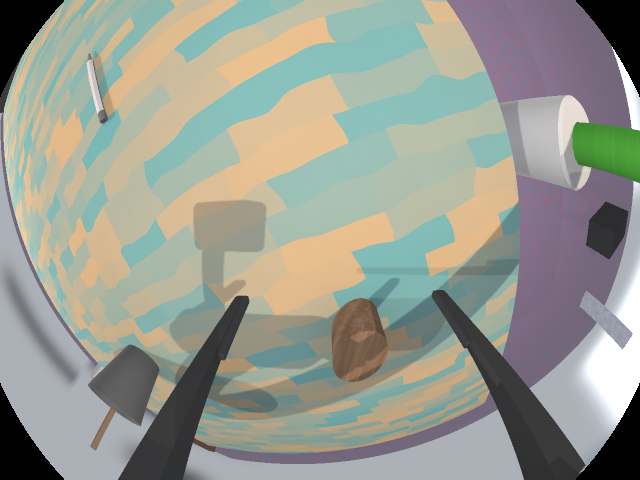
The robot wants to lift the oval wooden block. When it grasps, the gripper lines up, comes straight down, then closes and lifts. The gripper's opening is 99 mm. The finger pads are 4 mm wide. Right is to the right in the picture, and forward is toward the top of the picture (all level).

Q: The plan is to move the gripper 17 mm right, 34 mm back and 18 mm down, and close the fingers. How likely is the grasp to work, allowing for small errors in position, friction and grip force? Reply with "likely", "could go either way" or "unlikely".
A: could go either way
